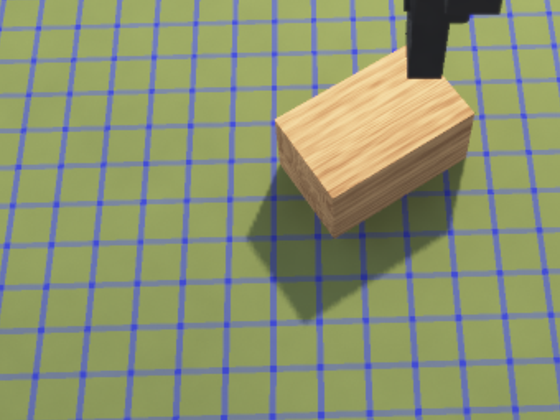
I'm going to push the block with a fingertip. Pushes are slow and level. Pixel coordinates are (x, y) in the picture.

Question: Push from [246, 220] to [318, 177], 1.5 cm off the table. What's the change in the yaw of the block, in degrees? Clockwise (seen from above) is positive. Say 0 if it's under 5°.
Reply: 0
